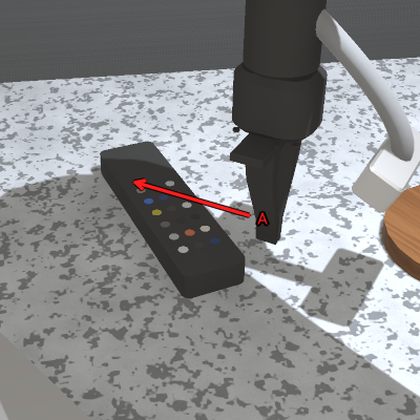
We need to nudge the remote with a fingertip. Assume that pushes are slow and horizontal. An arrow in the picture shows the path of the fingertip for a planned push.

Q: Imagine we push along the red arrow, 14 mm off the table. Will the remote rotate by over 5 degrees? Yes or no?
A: Yes
